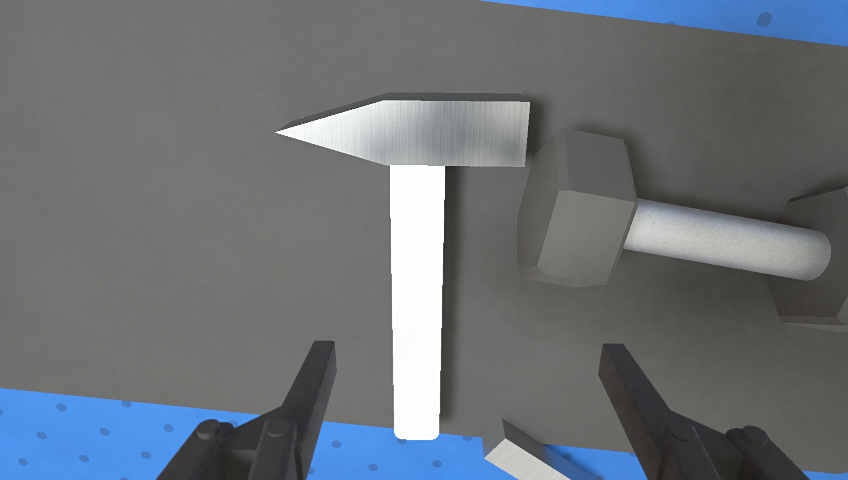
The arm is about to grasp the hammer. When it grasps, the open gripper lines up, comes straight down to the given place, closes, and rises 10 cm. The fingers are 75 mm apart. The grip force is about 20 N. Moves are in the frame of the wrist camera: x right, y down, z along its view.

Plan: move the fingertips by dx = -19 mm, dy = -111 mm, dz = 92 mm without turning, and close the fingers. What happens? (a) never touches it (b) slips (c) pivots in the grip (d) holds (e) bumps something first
a

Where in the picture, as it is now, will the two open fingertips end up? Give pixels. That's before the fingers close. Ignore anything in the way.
(327, 70) and (490, 70)

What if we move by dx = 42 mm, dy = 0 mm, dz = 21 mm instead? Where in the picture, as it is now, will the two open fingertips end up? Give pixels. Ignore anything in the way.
(476, 342) and (708, 344)

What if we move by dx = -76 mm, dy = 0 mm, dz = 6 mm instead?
(83, 352) and (335, 354)

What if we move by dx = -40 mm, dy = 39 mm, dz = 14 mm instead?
(216, 472) and (456, 475)

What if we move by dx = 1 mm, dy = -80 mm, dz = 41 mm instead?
(356, 112) and (563, 113)

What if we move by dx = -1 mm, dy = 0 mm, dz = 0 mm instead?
(333, 356) and (597, 359)

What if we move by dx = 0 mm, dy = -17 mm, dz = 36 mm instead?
(353, 286) and (565, 287)

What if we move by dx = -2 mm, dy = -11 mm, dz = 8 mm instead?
(334, 312) and (585, 314)
